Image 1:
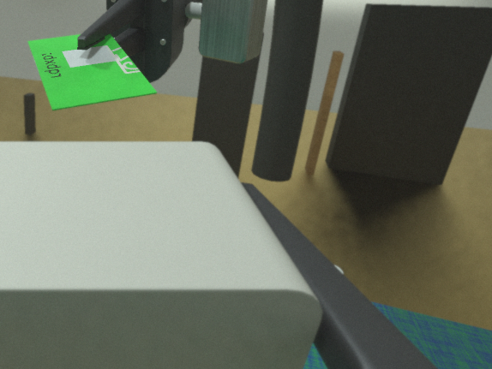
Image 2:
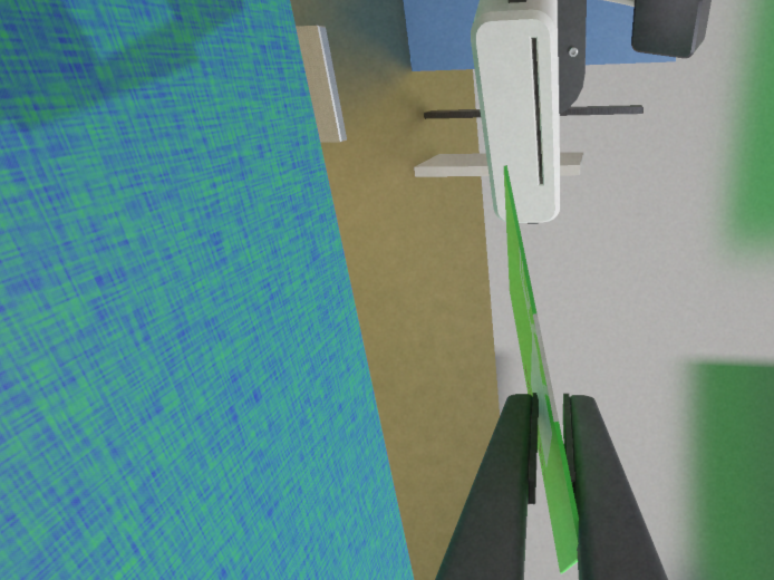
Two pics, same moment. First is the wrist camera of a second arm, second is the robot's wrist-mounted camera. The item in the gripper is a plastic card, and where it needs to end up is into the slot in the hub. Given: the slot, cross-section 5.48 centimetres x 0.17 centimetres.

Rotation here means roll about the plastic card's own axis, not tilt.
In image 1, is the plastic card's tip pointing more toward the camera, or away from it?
toward
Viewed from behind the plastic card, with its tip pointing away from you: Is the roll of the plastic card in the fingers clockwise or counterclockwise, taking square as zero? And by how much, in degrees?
1° clockwise
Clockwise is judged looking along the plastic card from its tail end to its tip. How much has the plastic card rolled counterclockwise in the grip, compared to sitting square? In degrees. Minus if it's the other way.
-1
